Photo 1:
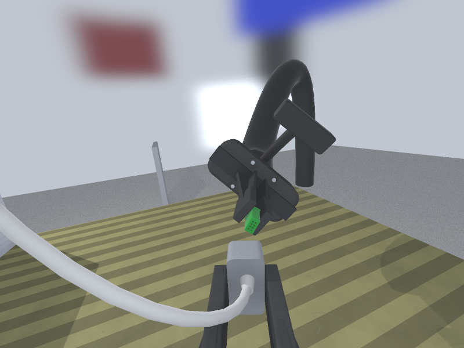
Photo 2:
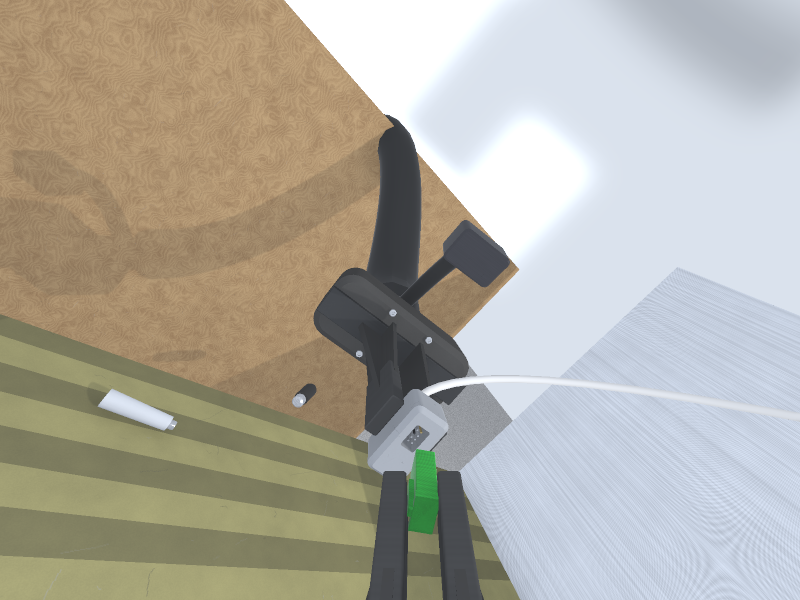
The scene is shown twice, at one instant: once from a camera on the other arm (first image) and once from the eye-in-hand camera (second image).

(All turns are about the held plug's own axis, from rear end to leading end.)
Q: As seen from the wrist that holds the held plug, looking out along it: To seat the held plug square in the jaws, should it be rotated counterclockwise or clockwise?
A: Counterclockwise
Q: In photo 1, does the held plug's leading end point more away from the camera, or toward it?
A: Toward
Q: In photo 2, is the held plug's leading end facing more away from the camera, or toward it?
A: Away
